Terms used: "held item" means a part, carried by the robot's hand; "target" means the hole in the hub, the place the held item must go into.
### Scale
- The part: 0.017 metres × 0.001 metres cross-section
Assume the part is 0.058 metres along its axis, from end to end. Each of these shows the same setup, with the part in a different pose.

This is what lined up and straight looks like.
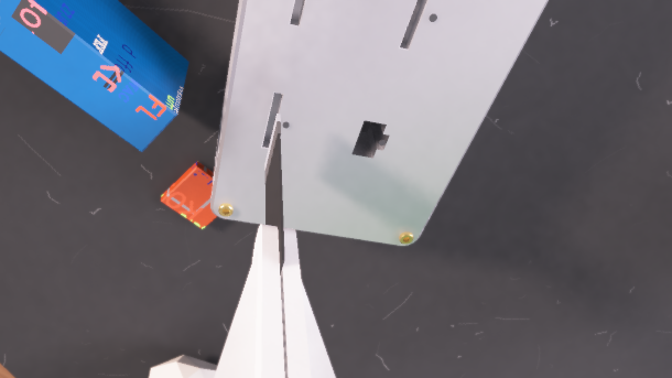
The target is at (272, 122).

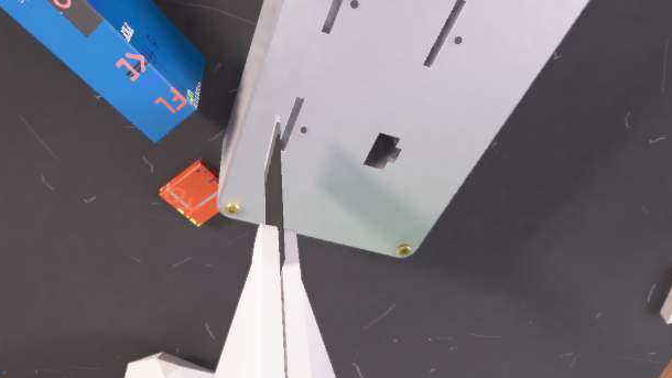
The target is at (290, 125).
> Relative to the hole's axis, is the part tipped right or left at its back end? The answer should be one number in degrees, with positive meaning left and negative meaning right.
0
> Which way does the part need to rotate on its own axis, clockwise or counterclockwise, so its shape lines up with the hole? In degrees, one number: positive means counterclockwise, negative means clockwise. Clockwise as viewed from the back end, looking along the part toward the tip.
-6
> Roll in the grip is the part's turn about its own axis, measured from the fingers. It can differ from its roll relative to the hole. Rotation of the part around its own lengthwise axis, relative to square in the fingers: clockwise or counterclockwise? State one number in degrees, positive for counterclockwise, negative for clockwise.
0
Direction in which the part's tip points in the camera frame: [-0.01, -0.72, 0.70]

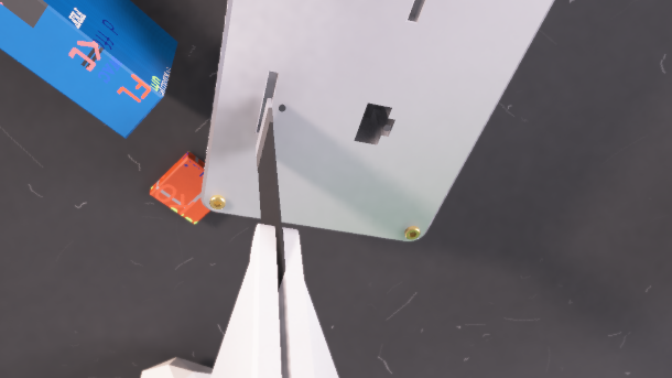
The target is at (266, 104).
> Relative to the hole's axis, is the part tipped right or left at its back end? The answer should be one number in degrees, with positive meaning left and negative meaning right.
-3
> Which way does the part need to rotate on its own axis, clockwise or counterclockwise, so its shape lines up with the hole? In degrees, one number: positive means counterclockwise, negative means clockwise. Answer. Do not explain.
0
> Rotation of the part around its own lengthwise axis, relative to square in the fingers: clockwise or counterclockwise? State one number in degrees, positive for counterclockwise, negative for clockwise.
0
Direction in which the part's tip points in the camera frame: [-0.06, -0.81, 0.59]

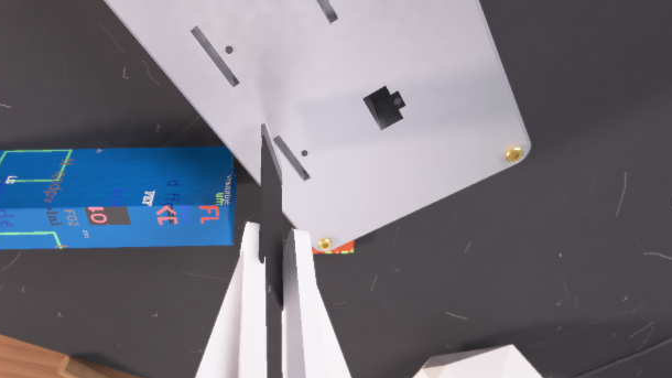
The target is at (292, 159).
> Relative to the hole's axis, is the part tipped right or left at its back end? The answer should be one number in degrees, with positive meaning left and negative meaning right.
0
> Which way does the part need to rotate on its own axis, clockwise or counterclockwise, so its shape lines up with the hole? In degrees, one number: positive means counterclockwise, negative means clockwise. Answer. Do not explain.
17
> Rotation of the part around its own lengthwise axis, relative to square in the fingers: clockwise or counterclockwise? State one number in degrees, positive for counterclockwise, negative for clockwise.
29
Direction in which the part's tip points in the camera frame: [0.00, -0.71, 0.71]

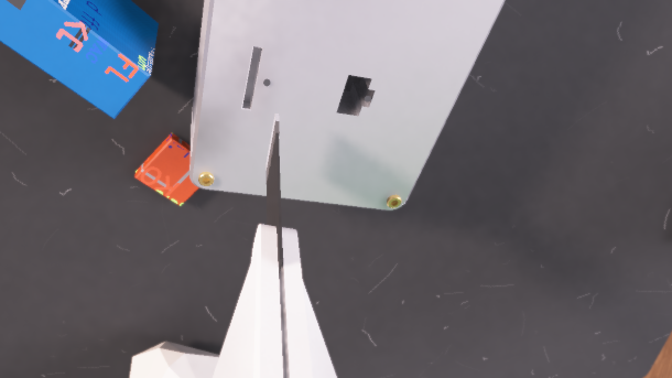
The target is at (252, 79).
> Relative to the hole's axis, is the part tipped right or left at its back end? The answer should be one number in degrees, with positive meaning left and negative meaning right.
4
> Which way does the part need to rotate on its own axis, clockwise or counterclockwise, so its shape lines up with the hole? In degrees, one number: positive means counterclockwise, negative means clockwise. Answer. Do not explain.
-3
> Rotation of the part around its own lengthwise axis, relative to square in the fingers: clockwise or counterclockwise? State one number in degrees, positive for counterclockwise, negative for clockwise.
3
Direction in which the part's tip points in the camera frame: [-0.01, -0.72, 0.69]

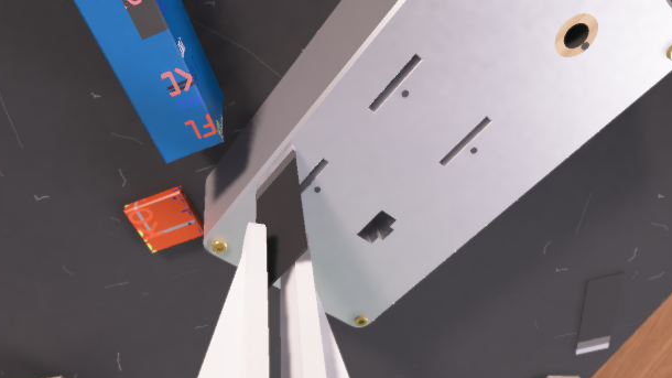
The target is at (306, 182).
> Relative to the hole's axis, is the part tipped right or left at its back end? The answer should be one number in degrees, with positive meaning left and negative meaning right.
2
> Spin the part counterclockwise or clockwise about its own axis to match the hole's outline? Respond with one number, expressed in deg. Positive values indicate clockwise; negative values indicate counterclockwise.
-2
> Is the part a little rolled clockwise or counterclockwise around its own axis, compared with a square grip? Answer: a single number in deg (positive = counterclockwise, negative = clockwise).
-28
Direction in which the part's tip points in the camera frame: [-0.01, -0.57, 0.82]

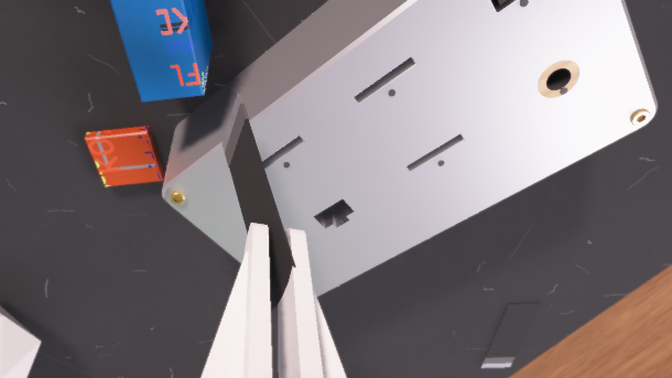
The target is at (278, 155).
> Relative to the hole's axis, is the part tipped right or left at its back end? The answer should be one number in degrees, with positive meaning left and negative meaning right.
-14
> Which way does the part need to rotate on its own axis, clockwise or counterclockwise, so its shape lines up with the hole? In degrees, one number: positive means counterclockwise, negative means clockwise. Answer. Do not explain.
-33
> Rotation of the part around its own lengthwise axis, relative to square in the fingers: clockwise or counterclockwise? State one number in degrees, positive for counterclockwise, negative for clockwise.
-6
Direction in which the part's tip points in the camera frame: [-0.24, -0.81, 0.53]

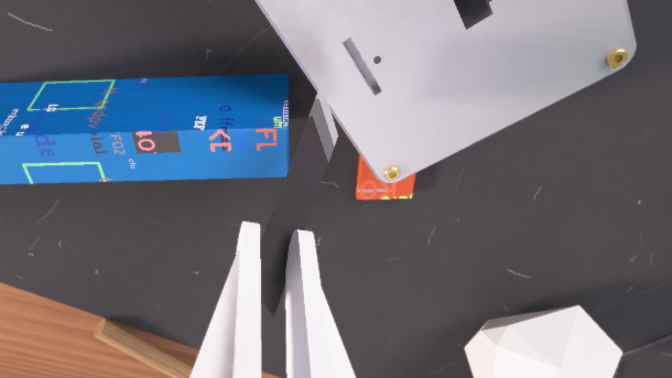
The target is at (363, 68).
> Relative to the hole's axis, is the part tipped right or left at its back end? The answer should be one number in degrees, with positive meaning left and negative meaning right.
21
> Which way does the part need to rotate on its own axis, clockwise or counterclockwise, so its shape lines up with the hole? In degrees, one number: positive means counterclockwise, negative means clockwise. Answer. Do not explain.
19
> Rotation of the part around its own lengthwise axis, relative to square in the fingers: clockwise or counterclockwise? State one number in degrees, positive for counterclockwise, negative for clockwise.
31
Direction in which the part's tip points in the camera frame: [0.31, -0.85, 0.42]
